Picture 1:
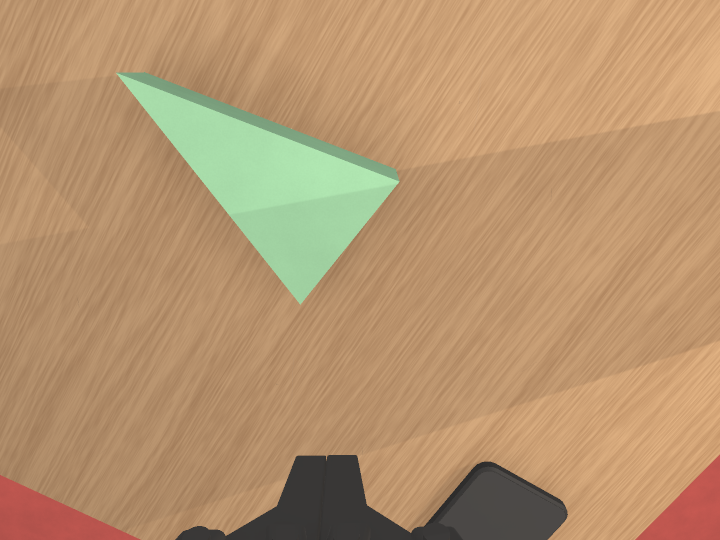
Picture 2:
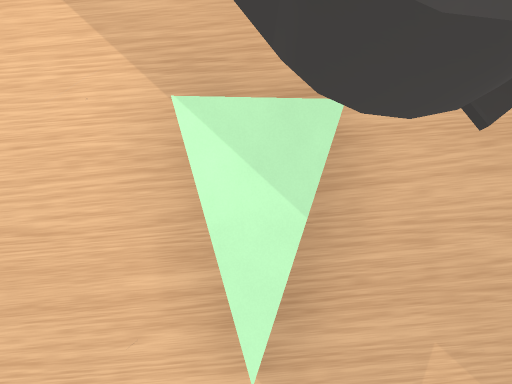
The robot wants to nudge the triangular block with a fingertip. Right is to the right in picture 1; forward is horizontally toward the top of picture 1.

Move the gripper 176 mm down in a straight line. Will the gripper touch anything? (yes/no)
yes
